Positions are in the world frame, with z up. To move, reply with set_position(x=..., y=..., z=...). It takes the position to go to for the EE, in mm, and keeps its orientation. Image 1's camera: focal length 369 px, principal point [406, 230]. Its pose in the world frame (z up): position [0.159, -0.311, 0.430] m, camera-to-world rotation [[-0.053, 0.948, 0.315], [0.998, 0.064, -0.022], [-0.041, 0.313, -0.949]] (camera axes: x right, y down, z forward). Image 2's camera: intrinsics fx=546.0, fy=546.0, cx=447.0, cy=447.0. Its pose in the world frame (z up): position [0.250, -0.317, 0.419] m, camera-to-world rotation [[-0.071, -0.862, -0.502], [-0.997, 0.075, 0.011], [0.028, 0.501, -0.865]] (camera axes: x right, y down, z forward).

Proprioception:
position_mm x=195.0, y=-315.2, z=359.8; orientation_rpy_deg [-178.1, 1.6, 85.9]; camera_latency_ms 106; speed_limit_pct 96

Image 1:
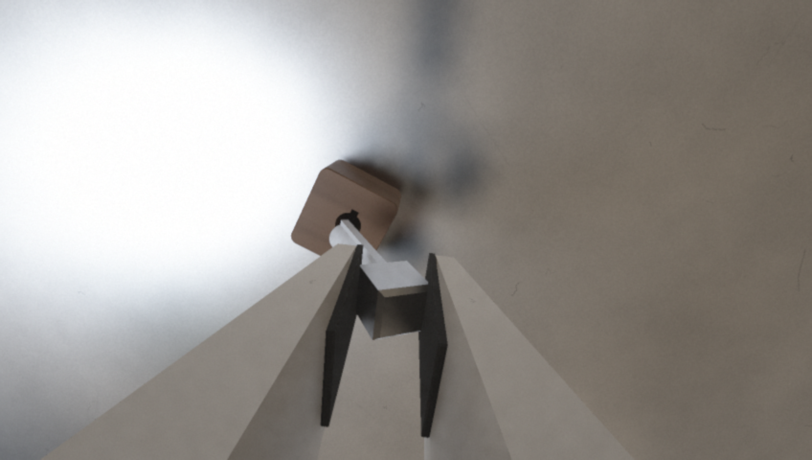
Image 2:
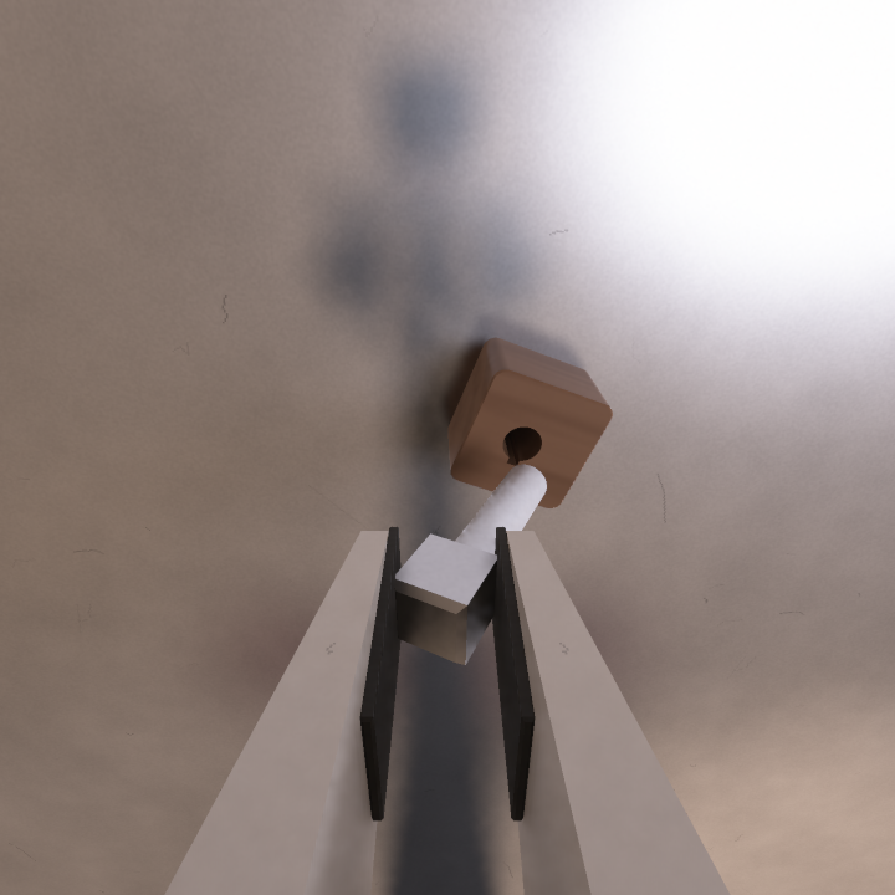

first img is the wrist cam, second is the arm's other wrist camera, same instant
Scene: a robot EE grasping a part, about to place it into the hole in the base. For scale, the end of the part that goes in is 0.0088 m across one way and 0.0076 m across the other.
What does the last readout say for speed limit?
96%
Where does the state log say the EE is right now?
x=195.0, y=-315.2, z=359.8
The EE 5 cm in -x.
set_position(x=145.0, y=-315.2, z=359.8)
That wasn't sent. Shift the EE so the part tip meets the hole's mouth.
set_position(x=195.7, y=-316.3, z=347.0)
